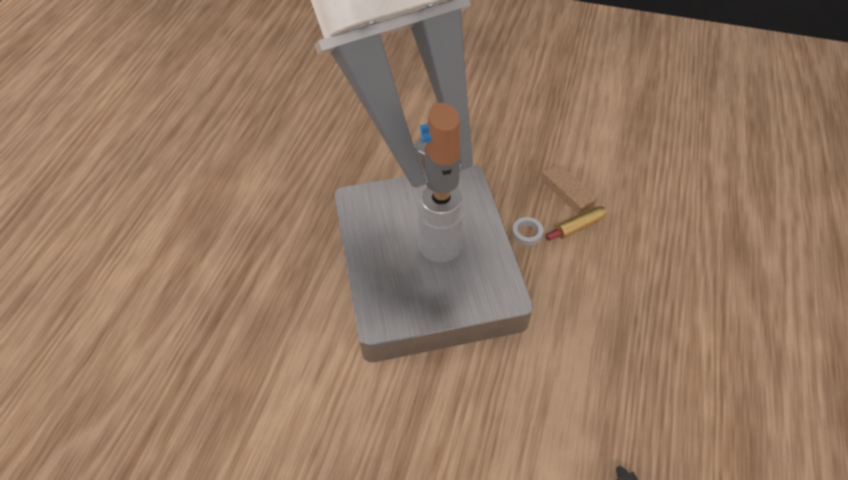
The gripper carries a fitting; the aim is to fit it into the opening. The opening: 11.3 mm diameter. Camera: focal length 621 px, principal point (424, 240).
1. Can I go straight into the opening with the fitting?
No. Shift the fitting 2 mm to the far side. Then push it straight in.
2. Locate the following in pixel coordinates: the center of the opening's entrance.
(441, 197)
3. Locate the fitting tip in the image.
(441, 194)
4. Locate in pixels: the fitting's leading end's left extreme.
(433, 194)
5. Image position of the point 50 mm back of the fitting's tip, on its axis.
(443, 132)
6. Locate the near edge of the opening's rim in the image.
(441, 204)
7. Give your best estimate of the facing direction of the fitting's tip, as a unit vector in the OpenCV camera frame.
[0.01, 0.60, 0.80]
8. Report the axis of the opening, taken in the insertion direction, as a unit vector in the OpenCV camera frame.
[0.01, 0.59, 0.81]
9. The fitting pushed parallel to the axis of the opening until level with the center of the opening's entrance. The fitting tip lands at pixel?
(441, 200)
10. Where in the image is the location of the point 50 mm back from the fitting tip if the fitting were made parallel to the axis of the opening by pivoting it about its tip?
(442, 132)
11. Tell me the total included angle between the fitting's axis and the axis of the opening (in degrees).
0.6°
